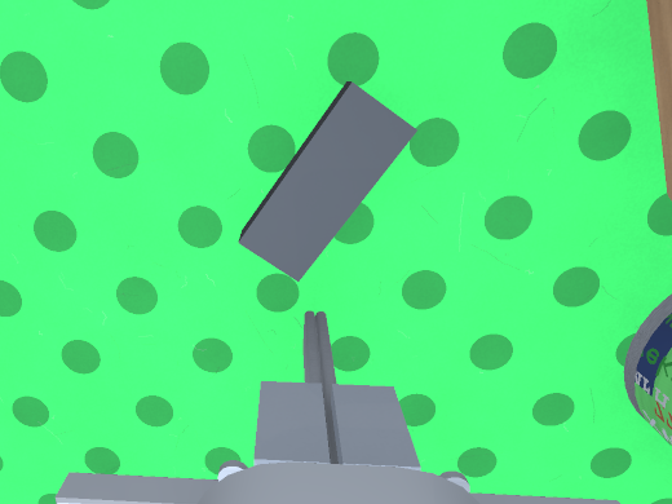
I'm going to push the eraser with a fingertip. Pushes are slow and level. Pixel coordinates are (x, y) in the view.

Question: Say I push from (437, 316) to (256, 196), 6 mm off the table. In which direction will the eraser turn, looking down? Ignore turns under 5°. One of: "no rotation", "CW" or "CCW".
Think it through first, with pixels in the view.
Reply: In the view, it goes mostly left.
The center of mass is at (321, 184).
The push's line passes below the center of mass.
Pushing left, below the center of mass, turns it clockwise.
Answer: CW
